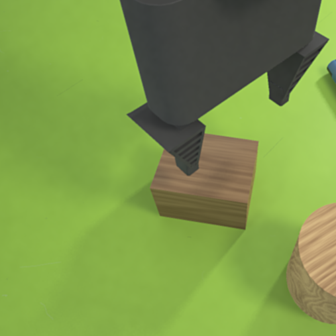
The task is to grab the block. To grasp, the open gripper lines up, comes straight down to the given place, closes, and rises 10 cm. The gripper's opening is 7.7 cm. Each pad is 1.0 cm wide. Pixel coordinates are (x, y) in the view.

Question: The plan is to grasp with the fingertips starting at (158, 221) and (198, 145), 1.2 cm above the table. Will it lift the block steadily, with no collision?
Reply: Yes.
